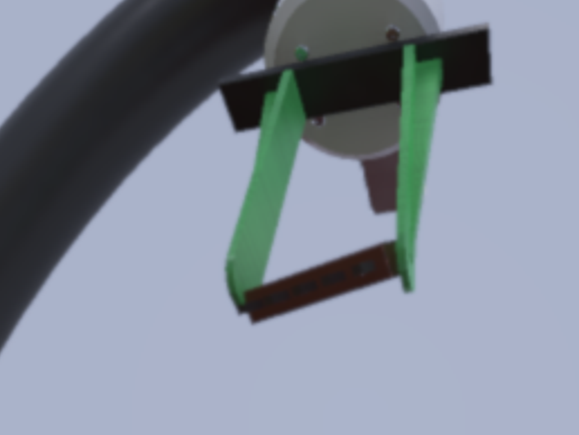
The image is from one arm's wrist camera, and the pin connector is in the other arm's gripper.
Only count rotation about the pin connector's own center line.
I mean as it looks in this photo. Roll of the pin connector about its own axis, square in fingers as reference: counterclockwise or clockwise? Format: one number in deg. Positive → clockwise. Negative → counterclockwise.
-11
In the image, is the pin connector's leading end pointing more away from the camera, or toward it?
toward
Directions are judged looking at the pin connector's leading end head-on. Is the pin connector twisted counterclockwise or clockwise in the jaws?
counterclockwise
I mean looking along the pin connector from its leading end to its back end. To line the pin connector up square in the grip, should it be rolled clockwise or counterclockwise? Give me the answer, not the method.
clockwise
